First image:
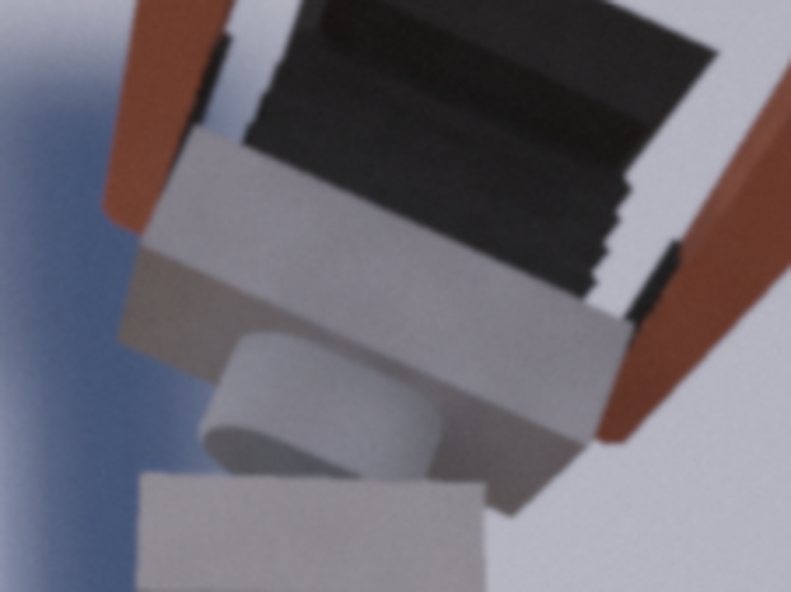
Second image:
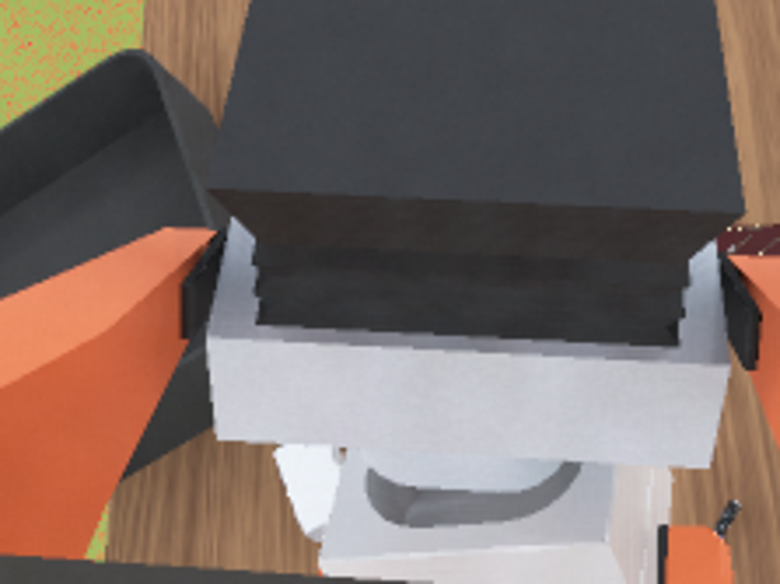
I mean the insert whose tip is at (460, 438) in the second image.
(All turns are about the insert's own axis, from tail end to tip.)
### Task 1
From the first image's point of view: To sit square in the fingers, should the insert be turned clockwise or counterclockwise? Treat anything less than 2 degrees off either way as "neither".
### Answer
neither
